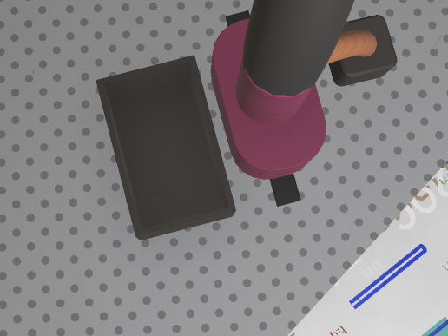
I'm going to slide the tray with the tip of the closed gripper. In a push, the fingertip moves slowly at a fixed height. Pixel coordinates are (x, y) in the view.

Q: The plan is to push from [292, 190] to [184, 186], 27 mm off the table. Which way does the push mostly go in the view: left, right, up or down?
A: left

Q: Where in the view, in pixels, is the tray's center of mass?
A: [166, 152]

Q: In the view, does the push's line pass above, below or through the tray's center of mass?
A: Below it

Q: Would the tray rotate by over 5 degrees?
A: Yes
